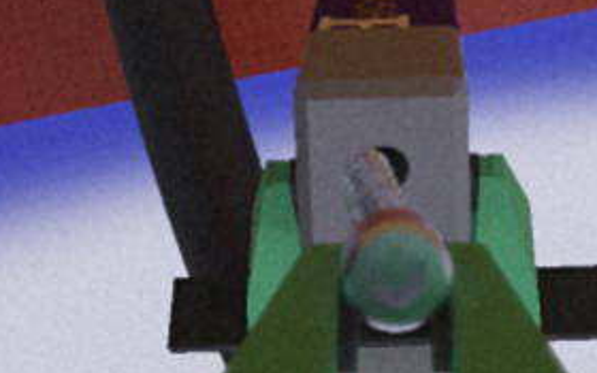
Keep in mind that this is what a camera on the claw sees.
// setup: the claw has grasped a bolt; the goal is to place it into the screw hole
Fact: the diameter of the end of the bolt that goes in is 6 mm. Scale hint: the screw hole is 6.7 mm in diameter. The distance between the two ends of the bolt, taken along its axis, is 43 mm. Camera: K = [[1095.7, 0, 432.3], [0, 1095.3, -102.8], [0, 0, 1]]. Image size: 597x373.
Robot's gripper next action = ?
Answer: Tilt the bolt's rear end 5° left and 15° farther from the camera, pivoting on its tip. Shift the bolt 2.4 mm right and 5.6 mm farther from the camera. Then guide it straight in.

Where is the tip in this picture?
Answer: (365,171)

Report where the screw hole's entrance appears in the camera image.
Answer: (384,168)

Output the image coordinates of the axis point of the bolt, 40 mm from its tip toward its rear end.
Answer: (395,268)

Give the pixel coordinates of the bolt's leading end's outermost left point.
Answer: (342,171)

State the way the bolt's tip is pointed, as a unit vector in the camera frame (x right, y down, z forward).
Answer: [-0.13, 0.04, 0.99]

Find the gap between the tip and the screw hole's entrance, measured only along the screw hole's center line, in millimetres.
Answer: 12.2 mm

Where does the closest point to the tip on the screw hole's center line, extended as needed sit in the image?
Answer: (382,214)
